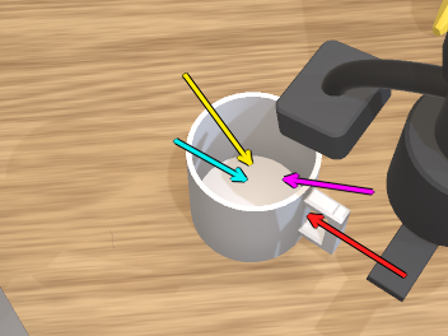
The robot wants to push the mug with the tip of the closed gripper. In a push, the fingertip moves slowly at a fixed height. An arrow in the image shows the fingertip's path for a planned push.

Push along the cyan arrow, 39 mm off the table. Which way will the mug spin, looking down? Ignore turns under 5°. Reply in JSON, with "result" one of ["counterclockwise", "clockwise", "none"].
{"result": "none"}

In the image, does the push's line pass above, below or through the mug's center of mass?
Through it

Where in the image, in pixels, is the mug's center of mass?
(258, 188)

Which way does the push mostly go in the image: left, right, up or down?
right

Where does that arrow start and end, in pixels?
From (176, 141) to (244, 179)
